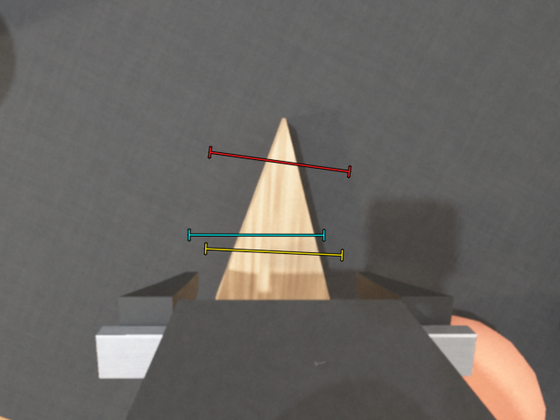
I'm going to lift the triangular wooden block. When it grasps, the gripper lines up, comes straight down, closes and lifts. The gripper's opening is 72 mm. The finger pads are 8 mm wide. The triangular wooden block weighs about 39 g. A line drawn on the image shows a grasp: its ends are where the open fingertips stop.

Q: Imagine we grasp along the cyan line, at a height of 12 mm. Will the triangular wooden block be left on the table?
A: No.
